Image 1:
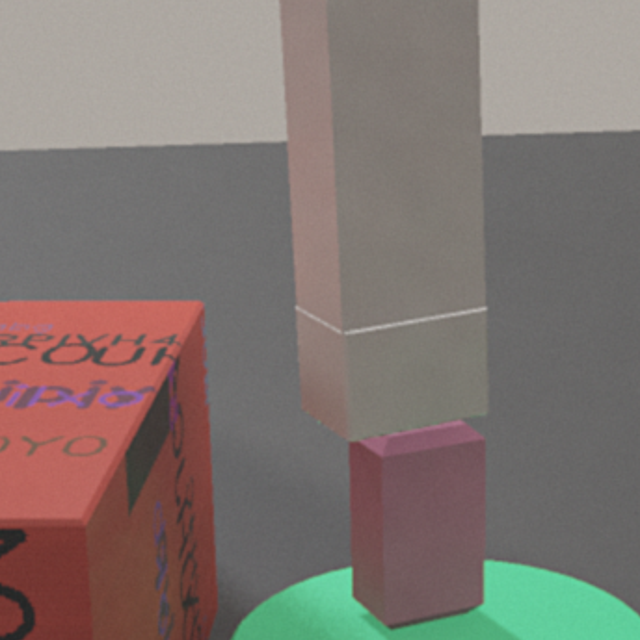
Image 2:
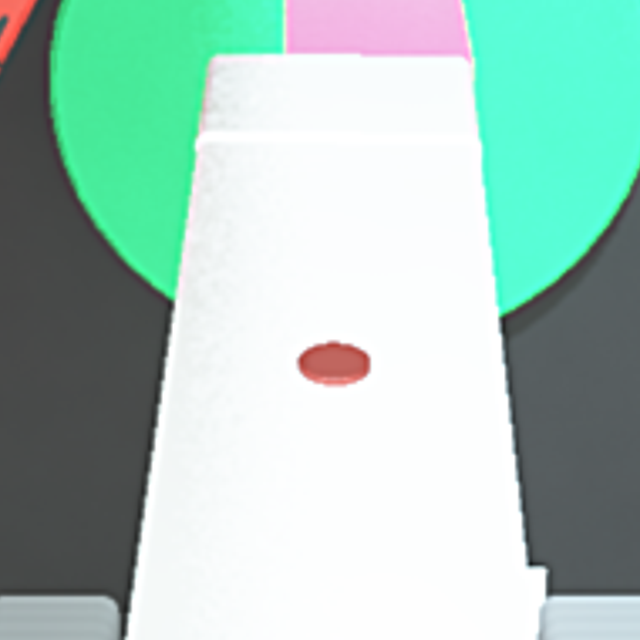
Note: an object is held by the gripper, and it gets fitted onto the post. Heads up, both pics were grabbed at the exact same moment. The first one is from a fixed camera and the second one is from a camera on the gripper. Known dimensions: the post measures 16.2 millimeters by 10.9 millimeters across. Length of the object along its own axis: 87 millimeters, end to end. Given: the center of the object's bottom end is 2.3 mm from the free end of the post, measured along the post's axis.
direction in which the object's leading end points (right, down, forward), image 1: [0.04, 0.95, 0.31]
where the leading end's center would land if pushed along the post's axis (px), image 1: [394, 427]
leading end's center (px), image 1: [394, 411]
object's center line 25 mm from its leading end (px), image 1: [387, 238]
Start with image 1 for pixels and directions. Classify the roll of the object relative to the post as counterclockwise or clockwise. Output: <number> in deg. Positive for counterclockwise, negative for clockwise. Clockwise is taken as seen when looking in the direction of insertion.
0
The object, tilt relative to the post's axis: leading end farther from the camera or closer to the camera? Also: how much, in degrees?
1 degree farther
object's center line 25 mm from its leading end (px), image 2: [336, 290]
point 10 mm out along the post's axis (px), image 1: [415, 355]
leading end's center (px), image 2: [338, 144]
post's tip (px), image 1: [416, 423]
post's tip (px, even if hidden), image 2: [378, 131]
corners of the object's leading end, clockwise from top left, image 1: [299, 409], [436, 382], [492, 414], [348, 443]
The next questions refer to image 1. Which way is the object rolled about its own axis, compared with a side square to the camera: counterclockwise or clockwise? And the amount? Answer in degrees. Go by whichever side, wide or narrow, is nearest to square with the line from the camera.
26 degrees counterclockwise
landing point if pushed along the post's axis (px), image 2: [337, 132]
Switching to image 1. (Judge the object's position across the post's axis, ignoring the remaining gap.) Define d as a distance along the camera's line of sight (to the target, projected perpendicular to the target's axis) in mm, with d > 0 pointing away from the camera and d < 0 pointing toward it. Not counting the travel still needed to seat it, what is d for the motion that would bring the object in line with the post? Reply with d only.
1.7
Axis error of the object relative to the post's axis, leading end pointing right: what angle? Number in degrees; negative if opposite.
+1
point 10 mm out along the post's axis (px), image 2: [383, 184]
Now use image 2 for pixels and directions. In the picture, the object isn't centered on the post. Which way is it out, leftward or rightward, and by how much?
Leftward, 3.5 mm
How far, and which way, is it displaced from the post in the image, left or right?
3.5 mm left
